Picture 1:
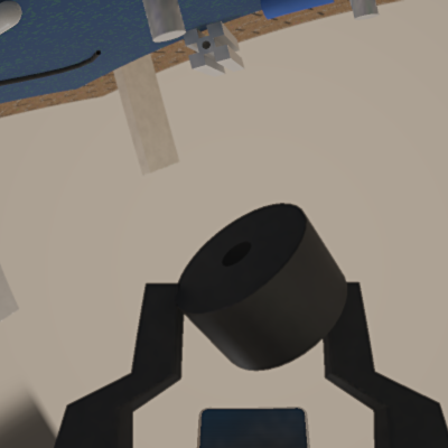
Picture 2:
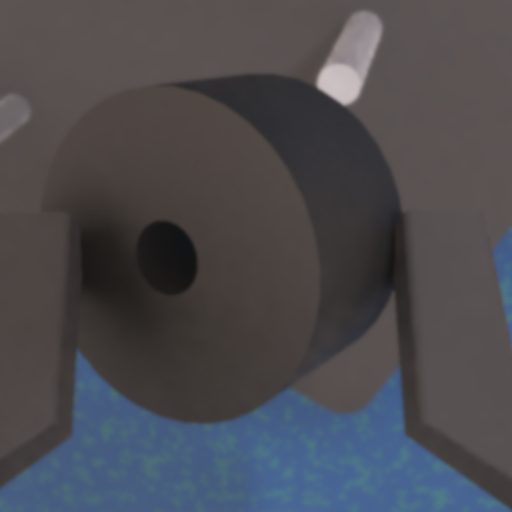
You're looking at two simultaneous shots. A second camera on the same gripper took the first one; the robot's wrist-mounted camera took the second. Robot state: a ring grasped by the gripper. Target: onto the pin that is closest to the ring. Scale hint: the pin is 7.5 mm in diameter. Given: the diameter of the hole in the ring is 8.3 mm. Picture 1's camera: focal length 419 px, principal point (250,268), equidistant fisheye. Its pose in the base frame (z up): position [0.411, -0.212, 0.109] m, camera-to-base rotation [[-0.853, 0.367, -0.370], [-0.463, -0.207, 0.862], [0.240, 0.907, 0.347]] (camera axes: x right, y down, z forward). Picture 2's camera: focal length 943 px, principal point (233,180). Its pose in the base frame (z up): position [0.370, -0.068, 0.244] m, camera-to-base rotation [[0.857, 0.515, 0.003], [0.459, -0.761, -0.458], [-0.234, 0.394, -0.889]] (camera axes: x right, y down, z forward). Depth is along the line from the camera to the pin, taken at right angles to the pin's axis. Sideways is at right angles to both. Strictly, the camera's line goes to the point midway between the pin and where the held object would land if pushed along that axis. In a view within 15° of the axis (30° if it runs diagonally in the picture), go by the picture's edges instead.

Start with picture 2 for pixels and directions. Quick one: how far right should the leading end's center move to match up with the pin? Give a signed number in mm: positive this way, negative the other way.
1.4
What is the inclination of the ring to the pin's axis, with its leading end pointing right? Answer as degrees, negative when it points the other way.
22
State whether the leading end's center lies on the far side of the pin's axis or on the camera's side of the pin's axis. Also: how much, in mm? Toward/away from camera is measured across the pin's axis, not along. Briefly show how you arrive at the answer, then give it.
Picture 2: leading end at (266,220), pin at (339,84)
Picture 1: leading end at (236,253), pin at (169,36)
Let g be the gap along the axis, d the offset away from picture 2's camera, and s the offset to the right in picture 2
s ≈ -1.4 mm
In picture 2 it looks 19.2 mm out along the axis: 0.33 g + 0.94 d + 0.01 s = 19.2
In picture 1 it looks 50.8 mm out along the axis: 0.97 g - 0.22 d - 0.05 s = 50.8
Solving: g = 52.7 mm, d = 1.9 mm
Final answer: 1.9 mm to the far side
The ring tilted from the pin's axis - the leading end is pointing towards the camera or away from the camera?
away
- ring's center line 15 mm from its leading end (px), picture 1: (269,295)
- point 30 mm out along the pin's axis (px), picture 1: (203,162)
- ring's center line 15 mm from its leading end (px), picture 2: (198,246)
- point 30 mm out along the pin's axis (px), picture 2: (311,147)
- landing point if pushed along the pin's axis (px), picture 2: (327,91)
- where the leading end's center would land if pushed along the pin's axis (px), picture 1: (177,32)
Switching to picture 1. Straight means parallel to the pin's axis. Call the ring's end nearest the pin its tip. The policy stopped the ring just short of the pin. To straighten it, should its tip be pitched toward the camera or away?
Its tip should be pitched away from the camera.
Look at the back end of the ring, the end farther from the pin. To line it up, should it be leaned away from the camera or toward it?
Toward it
